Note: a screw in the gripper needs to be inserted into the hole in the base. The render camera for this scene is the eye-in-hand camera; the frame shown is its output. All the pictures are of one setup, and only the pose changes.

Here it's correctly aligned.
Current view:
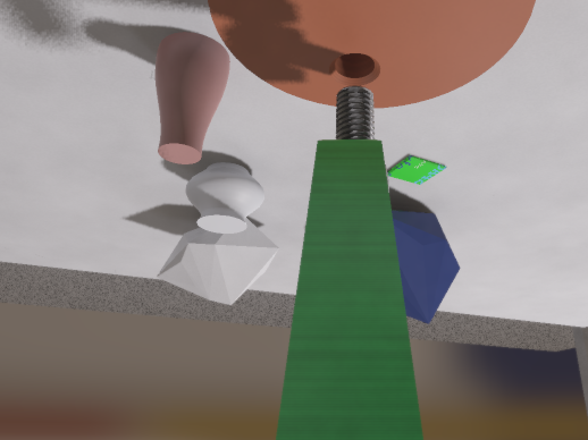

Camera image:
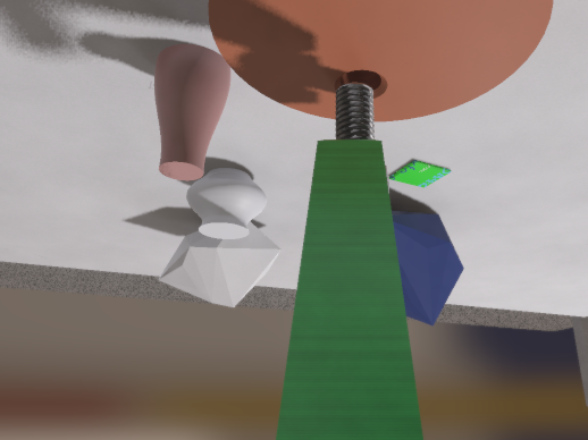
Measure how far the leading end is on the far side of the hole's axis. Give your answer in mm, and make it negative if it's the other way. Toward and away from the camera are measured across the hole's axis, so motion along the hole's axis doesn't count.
0.0
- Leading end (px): [354, 91]
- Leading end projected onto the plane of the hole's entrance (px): [354, 86]

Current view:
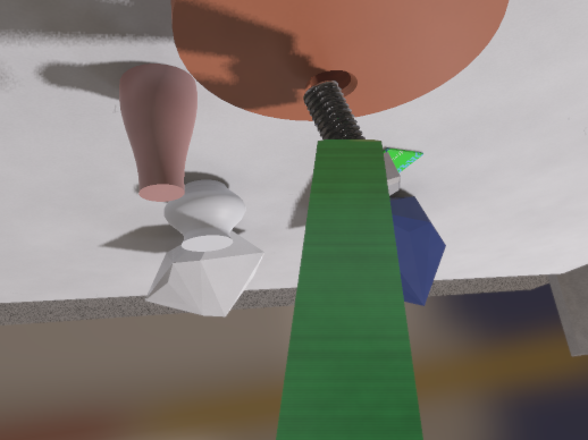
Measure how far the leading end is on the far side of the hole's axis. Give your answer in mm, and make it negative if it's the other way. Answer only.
-3.6
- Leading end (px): [319, 91]
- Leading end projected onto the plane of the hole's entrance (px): [318, 80]

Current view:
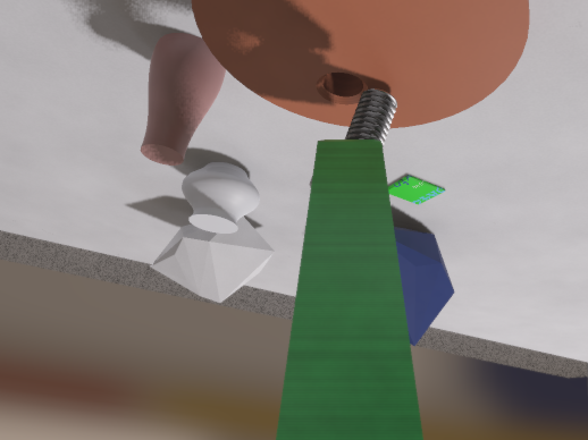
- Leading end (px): [379, 99]
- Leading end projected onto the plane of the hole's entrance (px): [380, 93]

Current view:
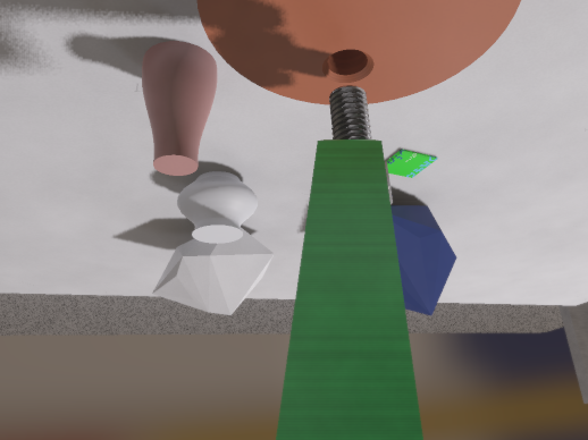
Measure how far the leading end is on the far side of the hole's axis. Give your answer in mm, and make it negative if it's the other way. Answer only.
1.3
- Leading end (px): [347, 95]
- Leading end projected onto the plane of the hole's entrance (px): [344, 70]

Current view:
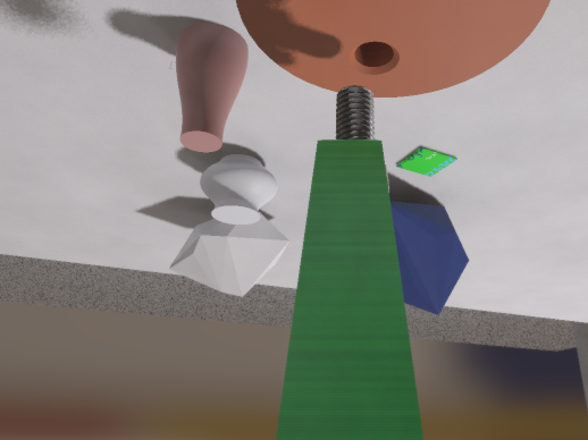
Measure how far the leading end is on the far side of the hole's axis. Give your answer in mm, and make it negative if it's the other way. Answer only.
-1.2
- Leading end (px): [354, 95]
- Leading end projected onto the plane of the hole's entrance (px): [354, 56]

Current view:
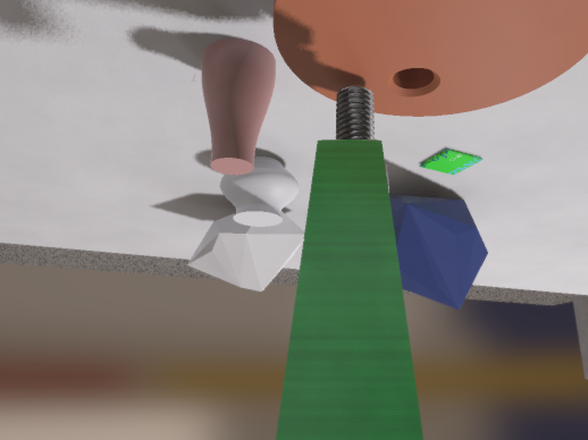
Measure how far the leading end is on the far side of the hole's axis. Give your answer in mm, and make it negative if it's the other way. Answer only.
0.0
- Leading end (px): [354, 95]
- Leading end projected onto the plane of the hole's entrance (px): [354, 86]

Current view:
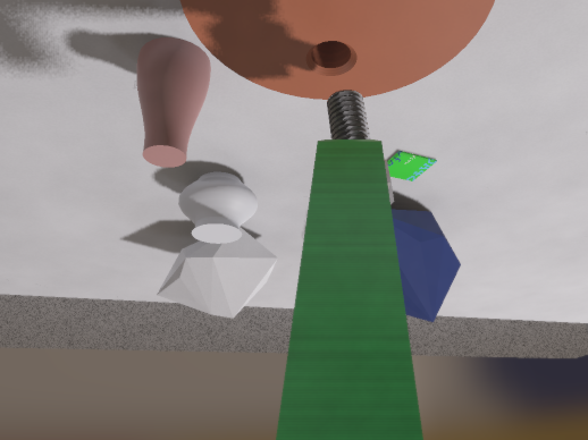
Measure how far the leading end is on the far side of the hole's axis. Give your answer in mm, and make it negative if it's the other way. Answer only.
3.1
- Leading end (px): [344, 101]
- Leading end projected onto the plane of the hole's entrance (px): [342, 66]
